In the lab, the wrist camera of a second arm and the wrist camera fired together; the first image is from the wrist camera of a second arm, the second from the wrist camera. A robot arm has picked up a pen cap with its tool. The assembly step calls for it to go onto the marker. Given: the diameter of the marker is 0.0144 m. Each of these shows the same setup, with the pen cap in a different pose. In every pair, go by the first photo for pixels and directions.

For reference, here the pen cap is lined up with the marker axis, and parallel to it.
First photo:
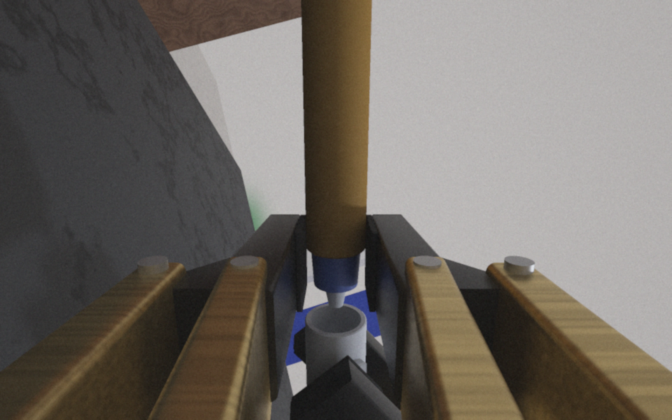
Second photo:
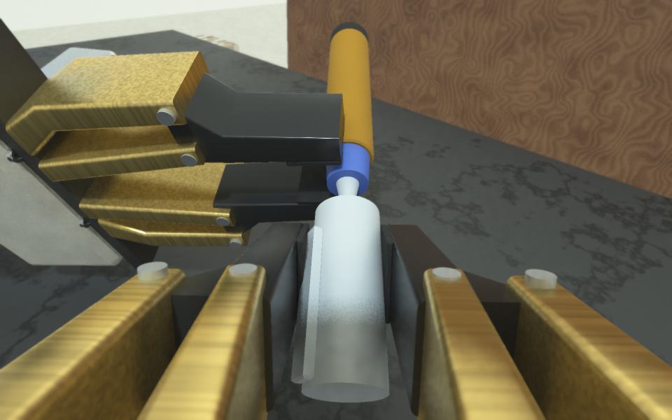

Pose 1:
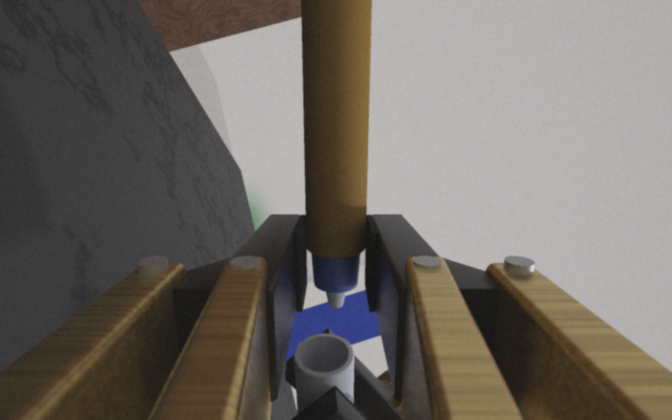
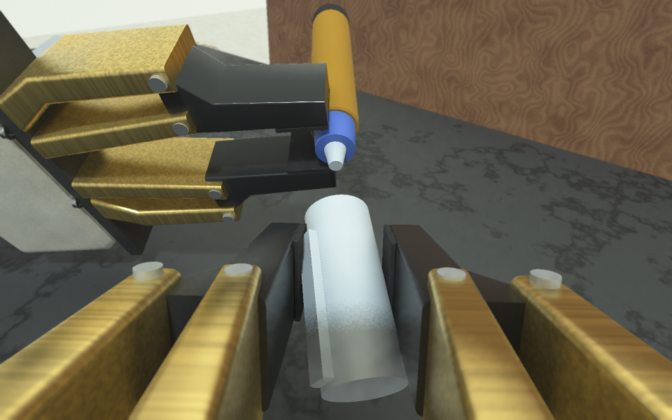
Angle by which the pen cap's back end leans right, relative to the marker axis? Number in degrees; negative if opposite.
0

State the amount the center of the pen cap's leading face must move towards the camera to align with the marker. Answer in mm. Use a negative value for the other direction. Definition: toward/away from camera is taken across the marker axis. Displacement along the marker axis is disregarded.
-0.4
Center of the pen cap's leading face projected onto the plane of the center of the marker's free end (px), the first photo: (323,305)
